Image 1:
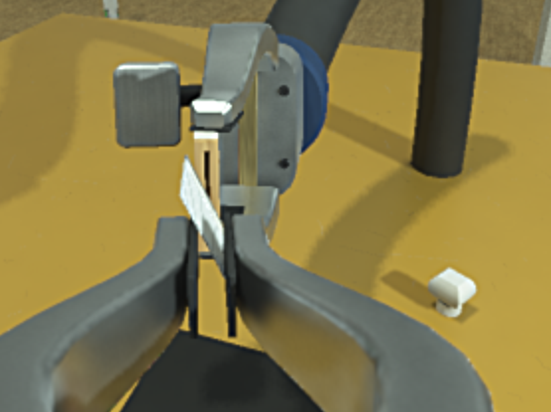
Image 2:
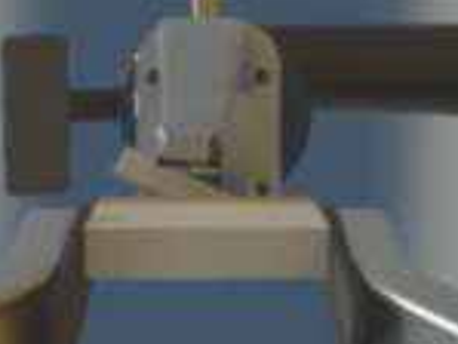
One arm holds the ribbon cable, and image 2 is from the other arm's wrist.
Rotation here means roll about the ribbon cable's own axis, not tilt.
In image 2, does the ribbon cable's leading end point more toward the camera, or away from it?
Toward
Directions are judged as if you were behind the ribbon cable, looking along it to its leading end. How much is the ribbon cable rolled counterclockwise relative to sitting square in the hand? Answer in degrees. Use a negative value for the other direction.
25
